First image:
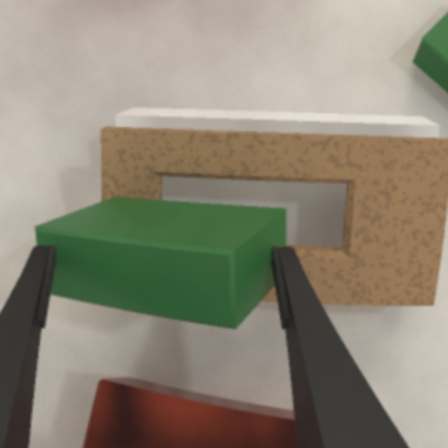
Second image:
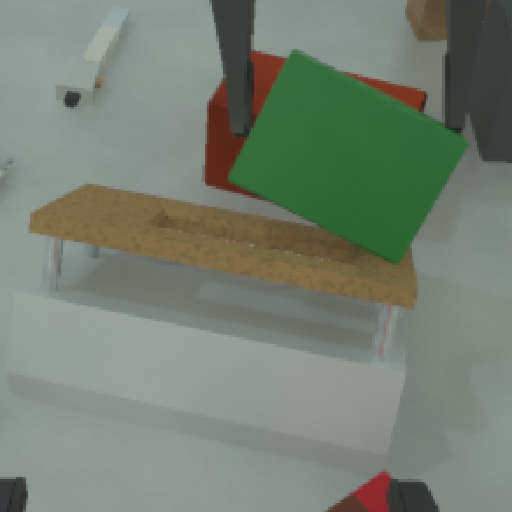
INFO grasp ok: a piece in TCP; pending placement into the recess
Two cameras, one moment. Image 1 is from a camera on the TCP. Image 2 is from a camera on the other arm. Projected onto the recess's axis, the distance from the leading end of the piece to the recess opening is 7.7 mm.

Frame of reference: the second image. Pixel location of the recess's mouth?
[254, 235]
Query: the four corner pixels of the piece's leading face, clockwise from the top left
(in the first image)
[119, 198], [284, 210], [284, 268], [122, 249]
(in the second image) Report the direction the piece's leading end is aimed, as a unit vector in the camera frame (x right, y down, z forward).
[-0.43, 0.85, 0.31]
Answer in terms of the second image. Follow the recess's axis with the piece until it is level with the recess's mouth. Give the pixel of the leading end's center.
[307, 242]
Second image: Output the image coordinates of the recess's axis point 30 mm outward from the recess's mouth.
[273, 129]
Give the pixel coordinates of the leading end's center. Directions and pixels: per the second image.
[312, 216]
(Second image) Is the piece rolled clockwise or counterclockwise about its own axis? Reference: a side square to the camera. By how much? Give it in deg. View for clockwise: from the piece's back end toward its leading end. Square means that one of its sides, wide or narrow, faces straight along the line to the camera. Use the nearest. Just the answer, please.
counterclockwise, 6°
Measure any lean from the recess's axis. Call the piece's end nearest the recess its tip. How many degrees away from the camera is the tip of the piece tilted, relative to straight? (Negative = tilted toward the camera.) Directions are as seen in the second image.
2°
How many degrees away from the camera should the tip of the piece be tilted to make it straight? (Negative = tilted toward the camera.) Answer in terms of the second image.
-2°
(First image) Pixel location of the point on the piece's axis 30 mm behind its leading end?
[142, 265]
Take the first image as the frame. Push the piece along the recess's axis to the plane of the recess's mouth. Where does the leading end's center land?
[200, 224]
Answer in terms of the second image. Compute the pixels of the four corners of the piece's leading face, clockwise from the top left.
[234, 170], [390, 249], [394, 264], [229, 181]
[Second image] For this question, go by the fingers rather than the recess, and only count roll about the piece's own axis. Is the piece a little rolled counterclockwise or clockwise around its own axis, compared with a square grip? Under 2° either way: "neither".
counterclockwise
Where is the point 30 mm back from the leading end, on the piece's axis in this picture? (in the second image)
[364, 119]
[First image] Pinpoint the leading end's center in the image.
[197, 232]
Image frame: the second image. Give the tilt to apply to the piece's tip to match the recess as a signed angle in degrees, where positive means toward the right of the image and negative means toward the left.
+17°
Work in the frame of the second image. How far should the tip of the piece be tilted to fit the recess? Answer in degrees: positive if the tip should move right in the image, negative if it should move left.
+17°
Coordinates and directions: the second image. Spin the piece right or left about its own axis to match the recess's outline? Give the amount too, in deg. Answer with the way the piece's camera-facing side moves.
left, 4°
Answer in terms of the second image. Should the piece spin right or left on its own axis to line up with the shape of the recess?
left
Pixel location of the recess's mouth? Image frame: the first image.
[251, 216]
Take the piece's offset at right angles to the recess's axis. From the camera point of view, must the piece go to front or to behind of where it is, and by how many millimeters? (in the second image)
To front, 2 mm
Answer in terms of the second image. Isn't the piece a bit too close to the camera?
No
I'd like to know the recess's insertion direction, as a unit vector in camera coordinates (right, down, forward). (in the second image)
[-0.16, 0.95, 0.28]
